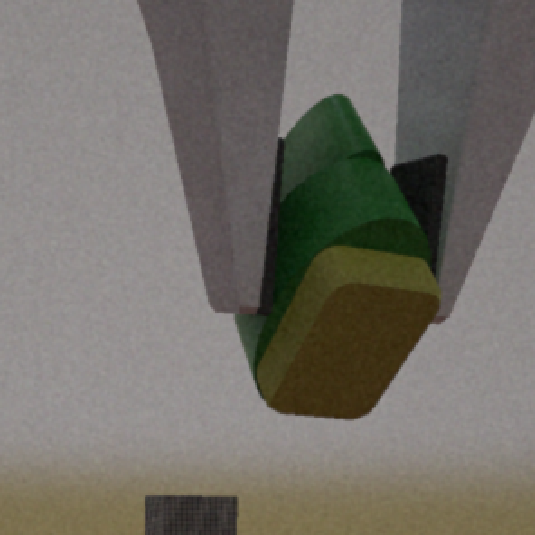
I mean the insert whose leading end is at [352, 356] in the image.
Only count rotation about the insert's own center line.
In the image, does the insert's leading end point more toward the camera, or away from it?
Toward

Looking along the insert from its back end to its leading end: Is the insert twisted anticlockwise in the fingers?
Yes
